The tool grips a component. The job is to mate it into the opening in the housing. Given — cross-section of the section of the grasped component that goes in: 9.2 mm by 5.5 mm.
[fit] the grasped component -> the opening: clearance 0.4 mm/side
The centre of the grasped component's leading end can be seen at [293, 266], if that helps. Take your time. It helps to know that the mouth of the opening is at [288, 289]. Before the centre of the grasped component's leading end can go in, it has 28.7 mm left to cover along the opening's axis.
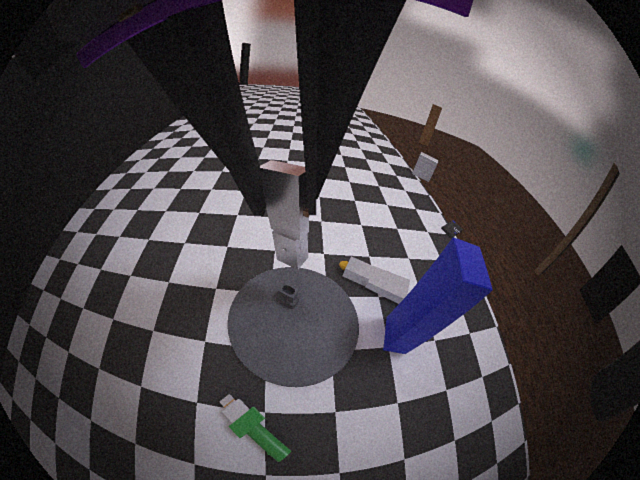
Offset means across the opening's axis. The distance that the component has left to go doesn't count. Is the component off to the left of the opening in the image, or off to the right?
It's off to the right.
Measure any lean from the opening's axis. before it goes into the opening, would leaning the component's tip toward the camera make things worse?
yes
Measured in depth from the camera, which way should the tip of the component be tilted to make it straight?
Away from the camera
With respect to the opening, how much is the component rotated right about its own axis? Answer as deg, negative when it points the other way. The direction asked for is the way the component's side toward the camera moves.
-5
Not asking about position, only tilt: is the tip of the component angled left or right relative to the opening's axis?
Right
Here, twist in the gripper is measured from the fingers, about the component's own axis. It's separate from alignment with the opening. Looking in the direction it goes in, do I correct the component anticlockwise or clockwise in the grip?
anticlockwise
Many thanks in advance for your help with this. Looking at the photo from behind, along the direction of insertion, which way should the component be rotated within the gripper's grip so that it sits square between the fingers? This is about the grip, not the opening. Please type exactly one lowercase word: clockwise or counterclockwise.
counterclockwise
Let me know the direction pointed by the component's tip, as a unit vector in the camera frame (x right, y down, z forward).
[0.00, 0.75, 0.66]
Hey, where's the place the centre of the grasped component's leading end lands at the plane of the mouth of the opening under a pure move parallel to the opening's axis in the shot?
[291, 289]
